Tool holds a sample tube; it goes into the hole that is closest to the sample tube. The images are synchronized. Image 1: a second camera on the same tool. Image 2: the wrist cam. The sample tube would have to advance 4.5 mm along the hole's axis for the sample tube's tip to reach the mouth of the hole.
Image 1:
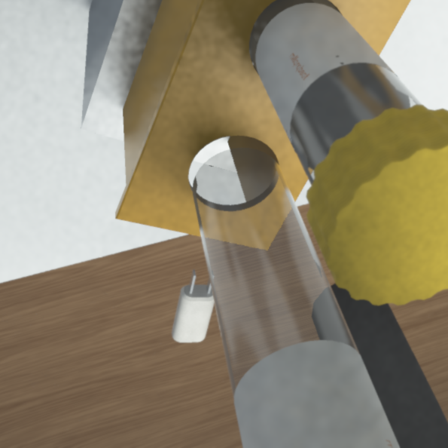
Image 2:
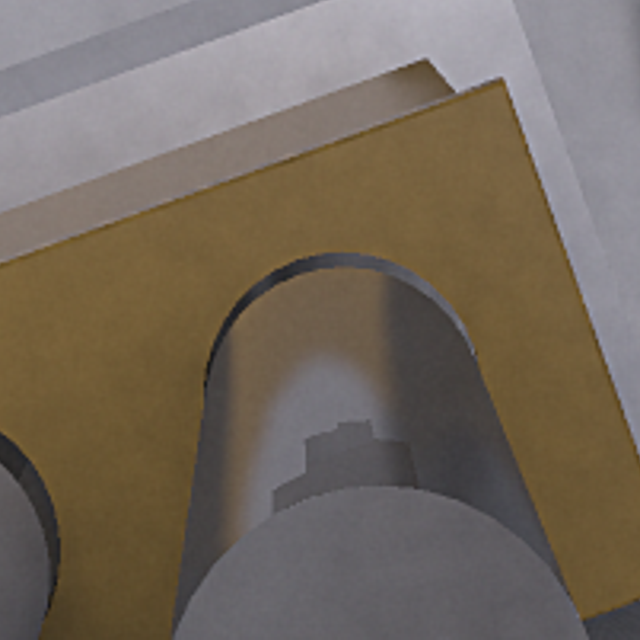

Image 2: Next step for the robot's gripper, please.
It's lined up and straight, so guide it straight in.
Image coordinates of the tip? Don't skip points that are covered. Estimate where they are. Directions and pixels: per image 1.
[238, 184]
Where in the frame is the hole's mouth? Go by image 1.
[235, 175]
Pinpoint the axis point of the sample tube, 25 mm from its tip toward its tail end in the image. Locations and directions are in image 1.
[257, 246]
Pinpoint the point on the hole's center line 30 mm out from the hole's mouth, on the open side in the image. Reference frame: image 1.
[257, 248]
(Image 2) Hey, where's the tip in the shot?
[344, 409]
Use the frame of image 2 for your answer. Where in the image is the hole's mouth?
[343, 396]
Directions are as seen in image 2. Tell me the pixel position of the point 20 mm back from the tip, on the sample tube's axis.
[352, 479]
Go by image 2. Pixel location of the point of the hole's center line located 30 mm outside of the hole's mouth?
[357, 502]
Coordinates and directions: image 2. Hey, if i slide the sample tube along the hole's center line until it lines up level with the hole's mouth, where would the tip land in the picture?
[342, 396]
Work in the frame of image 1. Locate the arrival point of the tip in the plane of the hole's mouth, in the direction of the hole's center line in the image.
[235, 175]
